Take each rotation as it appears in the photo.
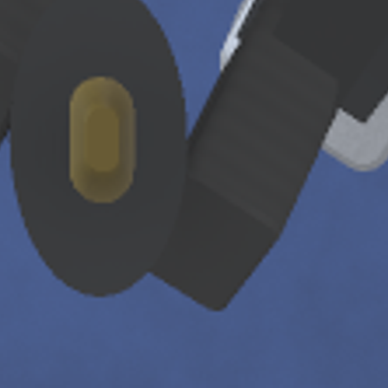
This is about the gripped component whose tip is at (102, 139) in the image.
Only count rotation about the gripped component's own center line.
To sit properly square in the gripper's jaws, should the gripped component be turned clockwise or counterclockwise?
Clockwise
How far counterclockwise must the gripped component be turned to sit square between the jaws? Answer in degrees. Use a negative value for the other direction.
-29
